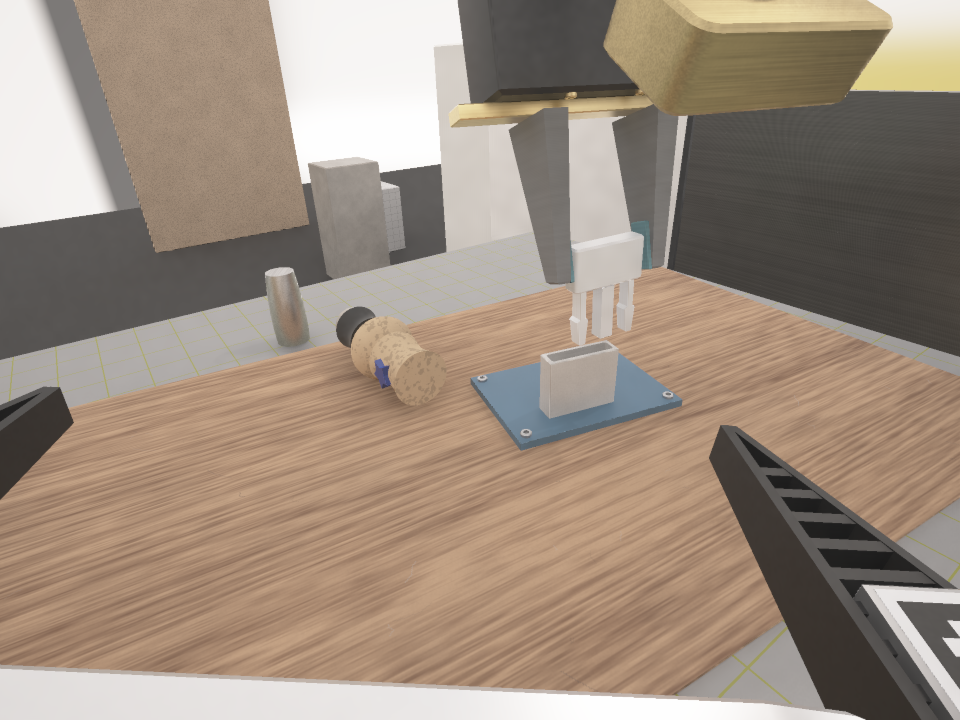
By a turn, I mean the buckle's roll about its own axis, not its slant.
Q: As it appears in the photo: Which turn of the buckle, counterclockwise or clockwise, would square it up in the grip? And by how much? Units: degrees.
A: clockwise, 5°
